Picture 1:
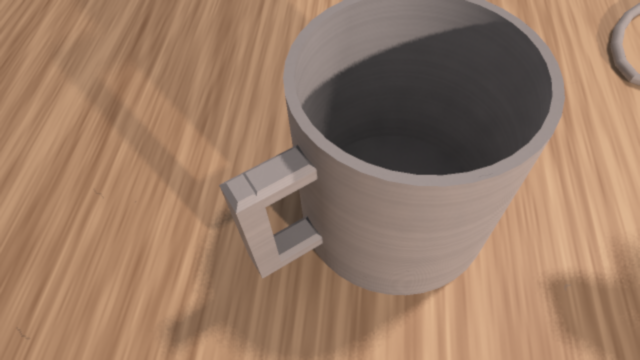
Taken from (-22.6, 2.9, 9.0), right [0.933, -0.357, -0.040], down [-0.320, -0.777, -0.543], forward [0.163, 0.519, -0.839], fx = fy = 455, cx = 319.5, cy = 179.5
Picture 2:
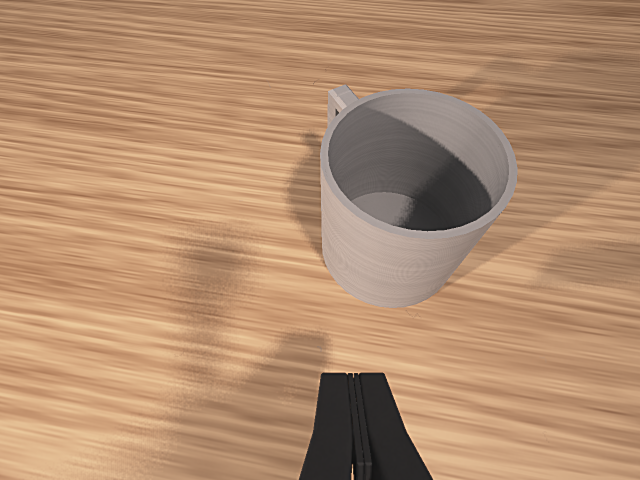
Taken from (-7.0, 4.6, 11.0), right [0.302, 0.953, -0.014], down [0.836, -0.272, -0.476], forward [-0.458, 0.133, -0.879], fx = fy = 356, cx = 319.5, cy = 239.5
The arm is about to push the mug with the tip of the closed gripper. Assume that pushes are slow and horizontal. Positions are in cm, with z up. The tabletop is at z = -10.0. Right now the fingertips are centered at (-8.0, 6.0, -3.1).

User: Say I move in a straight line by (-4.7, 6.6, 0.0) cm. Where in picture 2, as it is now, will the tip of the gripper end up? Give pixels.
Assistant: (455, 234)

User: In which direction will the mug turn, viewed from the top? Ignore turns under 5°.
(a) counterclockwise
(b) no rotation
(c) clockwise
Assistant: a
